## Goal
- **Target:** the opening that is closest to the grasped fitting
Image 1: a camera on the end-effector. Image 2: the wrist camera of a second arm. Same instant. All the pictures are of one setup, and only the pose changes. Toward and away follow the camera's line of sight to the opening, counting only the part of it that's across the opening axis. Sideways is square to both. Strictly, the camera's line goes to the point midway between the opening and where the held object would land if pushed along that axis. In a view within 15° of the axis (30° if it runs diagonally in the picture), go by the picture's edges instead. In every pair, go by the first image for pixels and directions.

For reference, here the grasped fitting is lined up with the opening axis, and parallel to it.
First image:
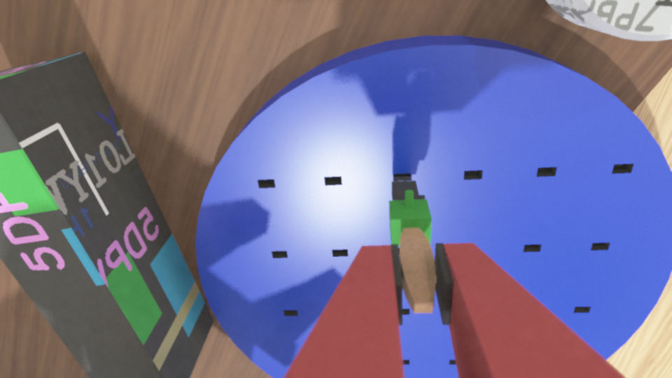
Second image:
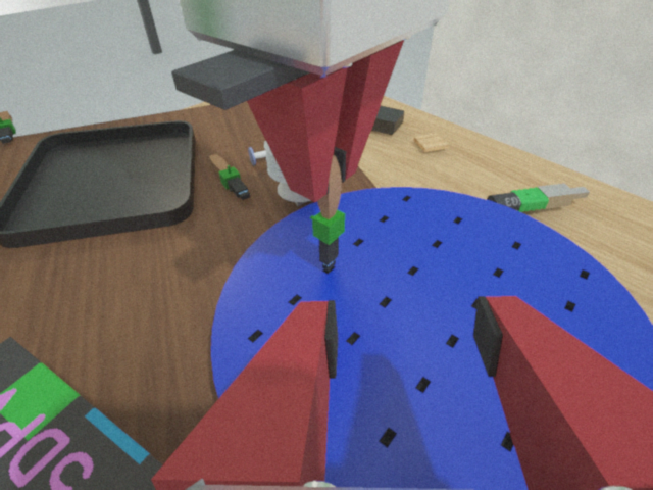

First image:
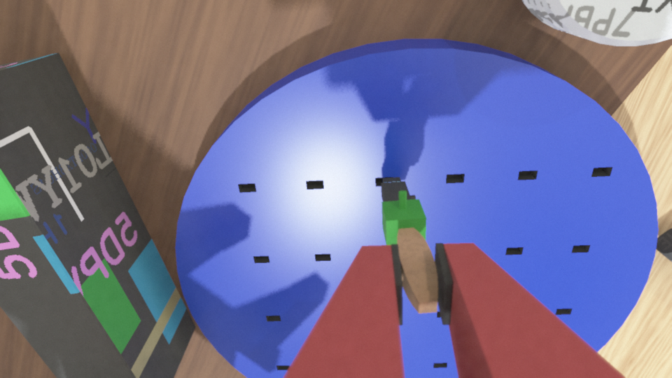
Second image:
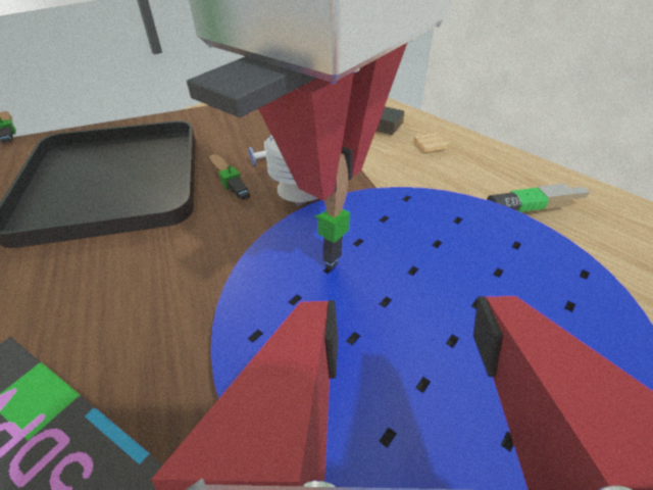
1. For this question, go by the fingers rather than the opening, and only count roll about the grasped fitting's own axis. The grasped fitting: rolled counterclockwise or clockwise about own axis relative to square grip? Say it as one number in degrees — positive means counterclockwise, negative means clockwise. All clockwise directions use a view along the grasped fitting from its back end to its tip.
0

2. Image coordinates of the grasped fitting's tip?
[391, 181]

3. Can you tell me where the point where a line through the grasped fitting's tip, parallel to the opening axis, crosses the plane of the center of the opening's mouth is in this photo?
[391, 181]

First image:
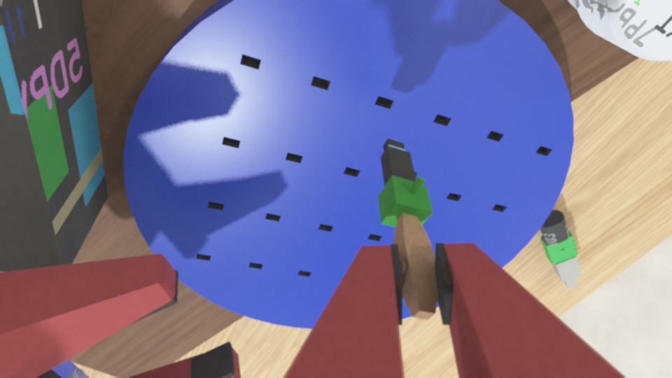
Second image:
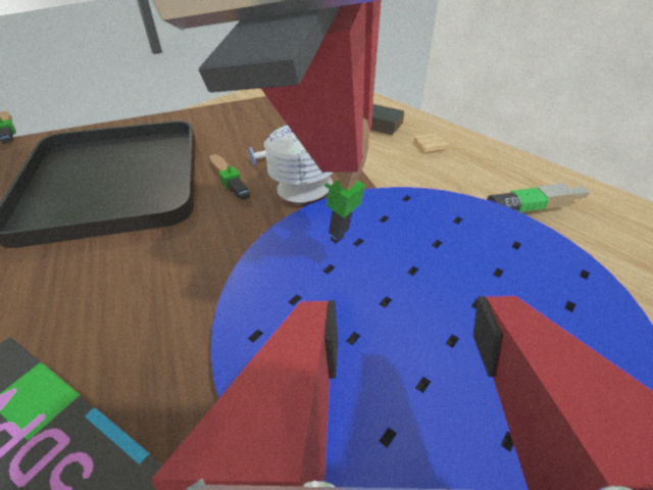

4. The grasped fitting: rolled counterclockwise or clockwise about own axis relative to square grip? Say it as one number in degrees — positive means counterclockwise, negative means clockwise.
-27

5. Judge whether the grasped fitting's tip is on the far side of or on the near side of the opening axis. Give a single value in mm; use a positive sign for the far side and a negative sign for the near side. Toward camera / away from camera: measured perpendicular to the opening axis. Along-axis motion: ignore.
4

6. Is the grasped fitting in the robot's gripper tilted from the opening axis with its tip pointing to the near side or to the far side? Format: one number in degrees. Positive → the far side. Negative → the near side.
-6

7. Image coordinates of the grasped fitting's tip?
[393, 144]

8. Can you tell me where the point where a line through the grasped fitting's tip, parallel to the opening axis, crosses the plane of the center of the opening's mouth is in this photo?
[381, 112]
